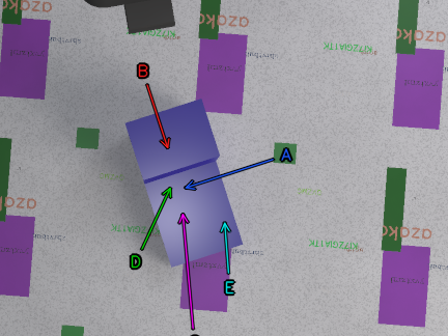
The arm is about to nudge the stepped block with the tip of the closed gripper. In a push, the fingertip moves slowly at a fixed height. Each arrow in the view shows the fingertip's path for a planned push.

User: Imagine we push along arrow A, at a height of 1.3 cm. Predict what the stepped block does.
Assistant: It slides, and turns clockwise by about 20° (seen from above).
